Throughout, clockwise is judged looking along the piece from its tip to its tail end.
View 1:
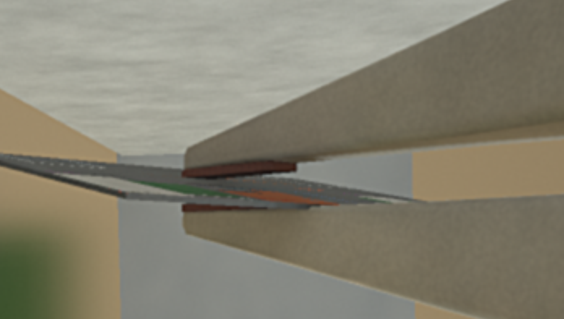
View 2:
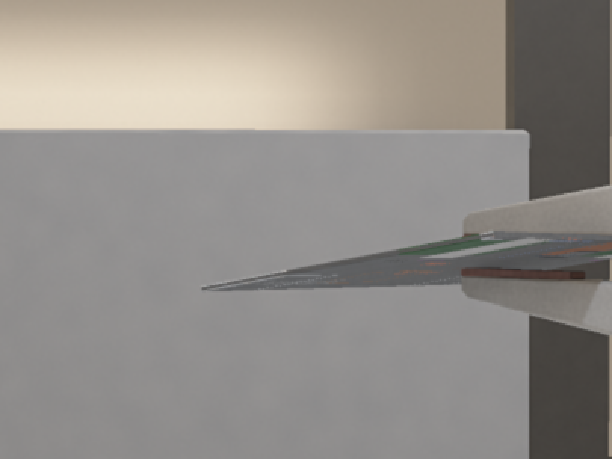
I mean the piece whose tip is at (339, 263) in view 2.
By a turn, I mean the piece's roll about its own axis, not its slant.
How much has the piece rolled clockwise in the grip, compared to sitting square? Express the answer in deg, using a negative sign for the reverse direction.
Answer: -11
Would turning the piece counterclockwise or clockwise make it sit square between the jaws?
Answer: clockwise
